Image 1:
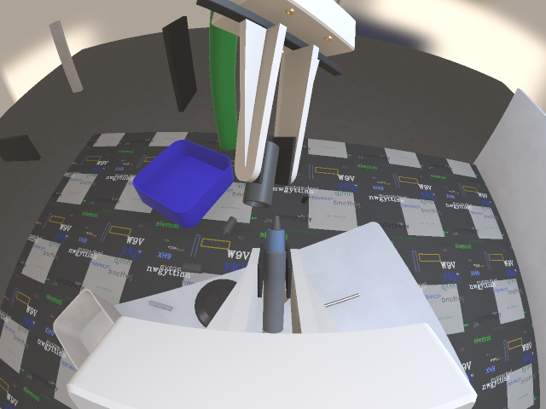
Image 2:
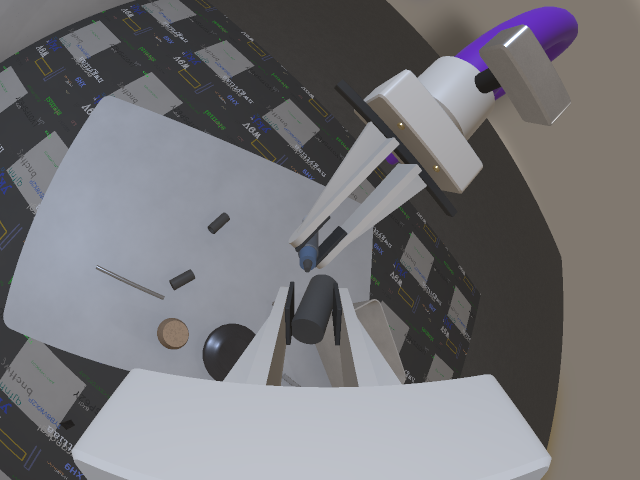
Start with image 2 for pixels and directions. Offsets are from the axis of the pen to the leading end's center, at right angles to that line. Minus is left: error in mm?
9.2 mm
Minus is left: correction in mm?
-9.2 mm
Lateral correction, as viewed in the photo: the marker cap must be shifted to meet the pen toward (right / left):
Left
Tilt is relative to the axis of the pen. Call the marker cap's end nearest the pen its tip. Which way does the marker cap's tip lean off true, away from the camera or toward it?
Toward
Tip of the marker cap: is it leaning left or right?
Right.
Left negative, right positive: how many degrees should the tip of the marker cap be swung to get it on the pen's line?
-13.7°
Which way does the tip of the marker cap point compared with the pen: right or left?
Right
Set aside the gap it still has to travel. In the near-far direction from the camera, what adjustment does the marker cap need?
Move it nearer the camera.
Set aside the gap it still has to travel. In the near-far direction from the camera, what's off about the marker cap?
It's too far from the camera.
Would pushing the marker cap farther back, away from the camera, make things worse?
Yes
